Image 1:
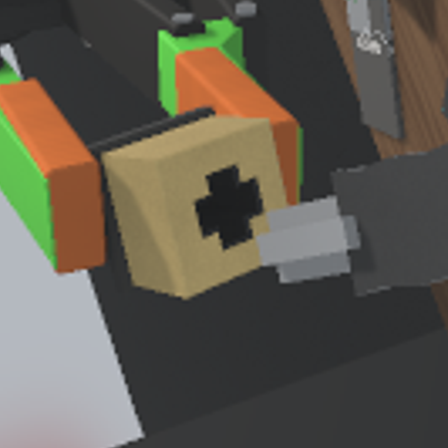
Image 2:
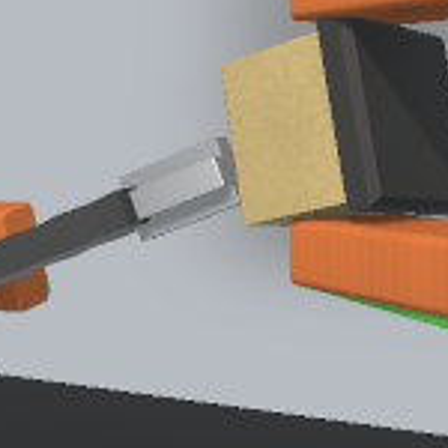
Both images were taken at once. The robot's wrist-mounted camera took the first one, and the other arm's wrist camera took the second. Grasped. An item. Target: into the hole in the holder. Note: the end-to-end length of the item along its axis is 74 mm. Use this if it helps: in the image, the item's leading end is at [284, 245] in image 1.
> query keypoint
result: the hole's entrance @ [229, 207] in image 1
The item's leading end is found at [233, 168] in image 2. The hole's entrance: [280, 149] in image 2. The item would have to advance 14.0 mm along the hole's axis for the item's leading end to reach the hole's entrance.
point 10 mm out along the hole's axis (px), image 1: [263, 212]
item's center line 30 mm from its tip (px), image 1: [418, 218]
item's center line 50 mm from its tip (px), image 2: [11, 259]
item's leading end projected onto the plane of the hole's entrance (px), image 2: [300, 150]
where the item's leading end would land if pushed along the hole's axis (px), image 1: [236, 237]
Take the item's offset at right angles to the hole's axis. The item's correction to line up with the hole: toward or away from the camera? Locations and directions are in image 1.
Toward
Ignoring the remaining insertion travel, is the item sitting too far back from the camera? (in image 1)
Yes.
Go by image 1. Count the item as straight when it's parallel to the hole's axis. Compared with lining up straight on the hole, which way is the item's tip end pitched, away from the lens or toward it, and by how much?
Toward the lens, 3°
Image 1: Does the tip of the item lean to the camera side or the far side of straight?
It leans to the camera side, by 3°.
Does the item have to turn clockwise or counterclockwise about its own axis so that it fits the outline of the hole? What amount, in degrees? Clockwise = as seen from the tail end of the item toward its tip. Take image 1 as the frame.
counterclockwise, 11°
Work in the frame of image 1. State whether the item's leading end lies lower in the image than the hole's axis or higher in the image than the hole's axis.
lower
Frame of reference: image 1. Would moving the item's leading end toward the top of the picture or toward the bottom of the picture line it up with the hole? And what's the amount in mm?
up, 5.0 mm
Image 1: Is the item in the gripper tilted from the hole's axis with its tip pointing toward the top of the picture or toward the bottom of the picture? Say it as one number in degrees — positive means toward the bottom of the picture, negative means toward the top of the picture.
15
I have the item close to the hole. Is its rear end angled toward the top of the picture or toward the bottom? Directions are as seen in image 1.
Top
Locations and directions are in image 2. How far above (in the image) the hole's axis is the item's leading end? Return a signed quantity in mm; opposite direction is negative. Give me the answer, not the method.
-1.0
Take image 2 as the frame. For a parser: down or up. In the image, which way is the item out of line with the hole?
down
